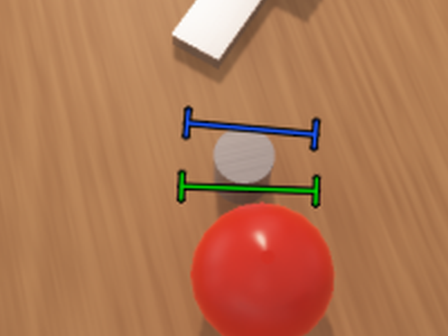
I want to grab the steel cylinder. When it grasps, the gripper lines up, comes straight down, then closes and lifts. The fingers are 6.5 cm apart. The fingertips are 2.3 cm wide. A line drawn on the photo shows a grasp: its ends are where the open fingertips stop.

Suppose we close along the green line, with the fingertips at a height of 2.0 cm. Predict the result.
It's held firmly, and lifts cleanly.
